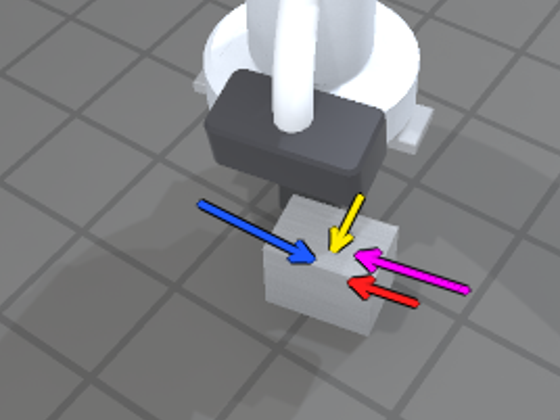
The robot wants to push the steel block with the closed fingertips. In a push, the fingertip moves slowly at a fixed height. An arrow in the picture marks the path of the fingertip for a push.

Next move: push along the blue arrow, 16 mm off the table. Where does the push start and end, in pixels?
From (201, 204) to (310, 258)

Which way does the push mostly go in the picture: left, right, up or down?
right

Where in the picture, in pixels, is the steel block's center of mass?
(330, 264)

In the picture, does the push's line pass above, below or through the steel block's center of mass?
Through it

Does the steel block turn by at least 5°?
No.
